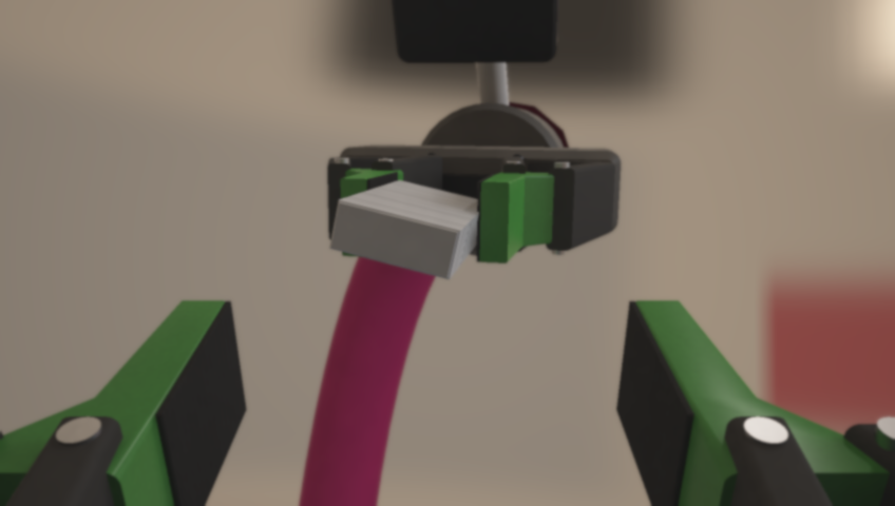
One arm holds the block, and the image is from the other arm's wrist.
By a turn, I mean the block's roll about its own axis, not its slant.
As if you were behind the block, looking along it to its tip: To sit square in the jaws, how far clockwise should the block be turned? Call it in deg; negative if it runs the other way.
12
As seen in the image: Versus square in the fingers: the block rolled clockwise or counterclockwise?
clockwise
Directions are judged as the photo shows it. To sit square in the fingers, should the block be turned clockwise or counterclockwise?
counterclockwise
